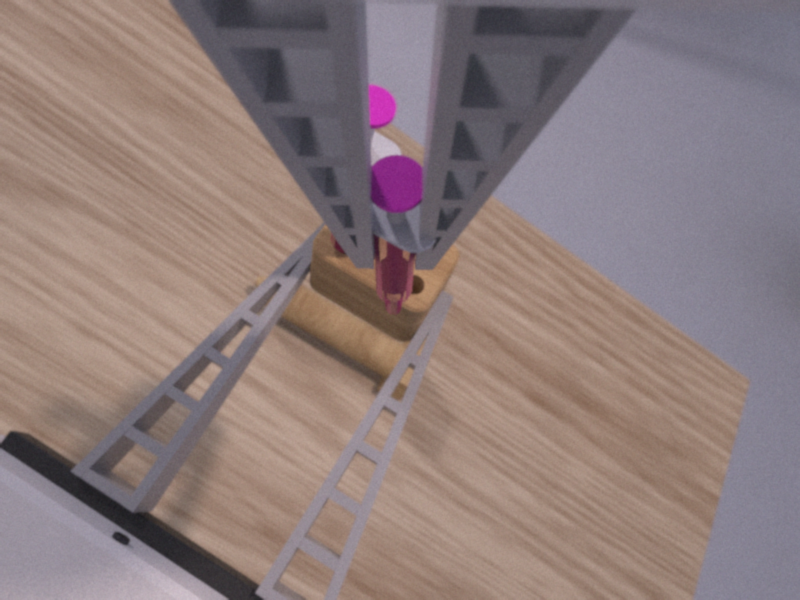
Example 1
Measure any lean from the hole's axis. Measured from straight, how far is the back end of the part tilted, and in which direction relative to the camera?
10°, toward the camera

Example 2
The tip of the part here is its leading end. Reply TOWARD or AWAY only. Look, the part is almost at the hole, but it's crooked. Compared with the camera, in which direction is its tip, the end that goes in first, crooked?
AWAY

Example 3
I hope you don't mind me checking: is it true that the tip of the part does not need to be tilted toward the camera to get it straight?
No

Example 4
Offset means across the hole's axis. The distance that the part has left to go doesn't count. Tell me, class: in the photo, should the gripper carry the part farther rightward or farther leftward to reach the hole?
It should carry it farther rightward.

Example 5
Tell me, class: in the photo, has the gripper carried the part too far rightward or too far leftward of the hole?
It has carried it too far leftward.

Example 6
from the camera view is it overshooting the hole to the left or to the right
to the left

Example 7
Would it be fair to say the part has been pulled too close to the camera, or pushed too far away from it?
pulled

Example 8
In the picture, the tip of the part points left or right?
right
